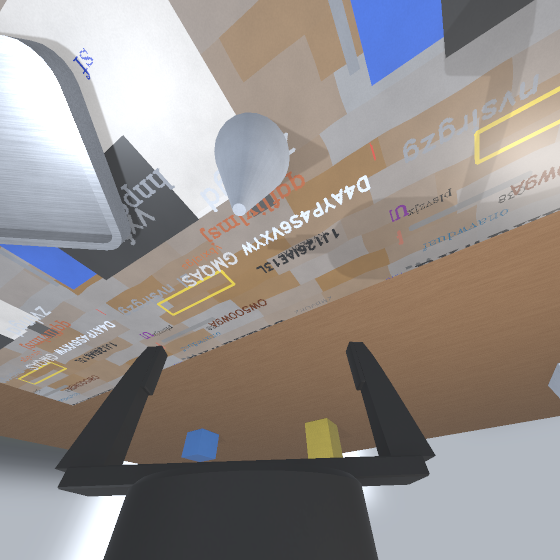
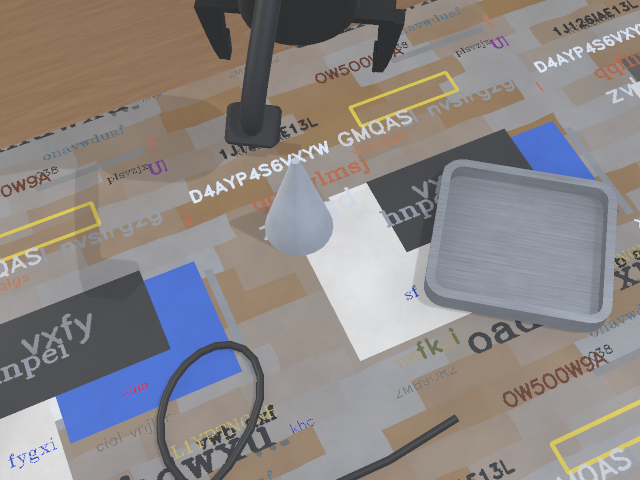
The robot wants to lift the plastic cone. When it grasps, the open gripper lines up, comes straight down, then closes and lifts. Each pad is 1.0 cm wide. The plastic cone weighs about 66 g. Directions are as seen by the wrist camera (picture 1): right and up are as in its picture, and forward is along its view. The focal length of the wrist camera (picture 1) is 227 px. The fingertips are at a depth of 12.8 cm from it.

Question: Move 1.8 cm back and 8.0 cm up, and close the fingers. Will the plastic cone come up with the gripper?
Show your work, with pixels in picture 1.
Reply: Open fingertips: (146, 194) and (357, 194)
Their height above the table: 7.1 cm
Way in: clear.
The fingers overlap it by 1.8 cm from their tips.
Width at the pads: 1.5 cm
Once gripped, the pads press on it about 15° from head-on.
Weight: about 66 g
Center of mass: (249, 168), 0.0 cm horizontally from the middle of where it's gripped
The pads can hold that.
Answer: Yes.

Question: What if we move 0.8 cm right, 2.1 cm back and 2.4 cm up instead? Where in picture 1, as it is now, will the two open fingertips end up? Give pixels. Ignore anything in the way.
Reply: (160, 312) and (377, 309)

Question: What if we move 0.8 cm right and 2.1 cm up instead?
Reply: (180, 312) and (361, 309)

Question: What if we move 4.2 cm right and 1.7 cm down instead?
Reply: (240, 380) and (420, 376)

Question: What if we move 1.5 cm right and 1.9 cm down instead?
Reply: (192, 384) and (373, 379)
